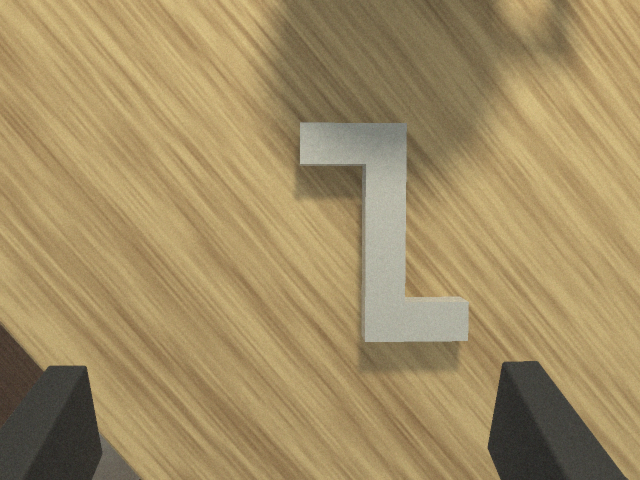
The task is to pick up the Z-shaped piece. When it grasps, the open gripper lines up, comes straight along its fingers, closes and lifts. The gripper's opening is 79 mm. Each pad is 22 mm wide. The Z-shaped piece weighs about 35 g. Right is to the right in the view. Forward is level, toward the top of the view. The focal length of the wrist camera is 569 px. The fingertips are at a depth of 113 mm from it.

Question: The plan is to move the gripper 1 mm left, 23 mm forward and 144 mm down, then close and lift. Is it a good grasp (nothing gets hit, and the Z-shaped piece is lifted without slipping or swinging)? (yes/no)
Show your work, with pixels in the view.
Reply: Open fingertips: (206, 241) and (382, 240)
Their height above the table: 9 mm
Way in: a finger hits the Z-shaped piece at (385, 272).
Answer: no

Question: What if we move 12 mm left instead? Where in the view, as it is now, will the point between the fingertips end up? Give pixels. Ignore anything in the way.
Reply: (235, 410)

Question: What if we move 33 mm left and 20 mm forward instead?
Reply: (125, 309)

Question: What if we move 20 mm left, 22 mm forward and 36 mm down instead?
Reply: (218, 275)

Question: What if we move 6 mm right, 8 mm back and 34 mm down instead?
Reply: (321, 390)

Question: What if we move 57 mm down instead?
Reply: (297, 339)

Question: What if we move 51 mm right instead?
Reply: (551, 406)

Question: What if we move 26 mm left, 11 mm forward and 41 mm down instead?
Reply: (199, 313)
